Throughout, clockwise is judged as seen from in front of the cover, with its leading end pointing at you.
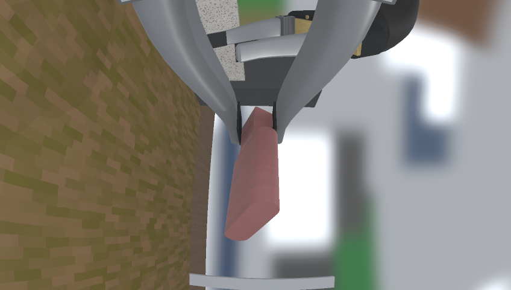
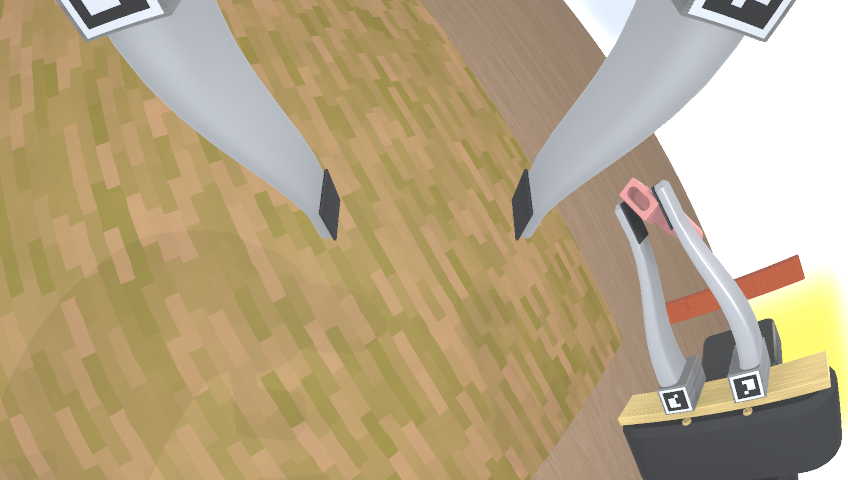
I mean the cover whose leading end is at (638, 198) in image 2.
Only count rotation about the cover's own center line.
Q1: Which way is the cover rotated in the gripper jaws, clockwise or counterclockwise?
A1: Counterclockwise
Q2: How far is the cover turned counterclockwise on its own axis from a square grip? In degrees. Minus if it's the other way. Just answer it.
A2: 28
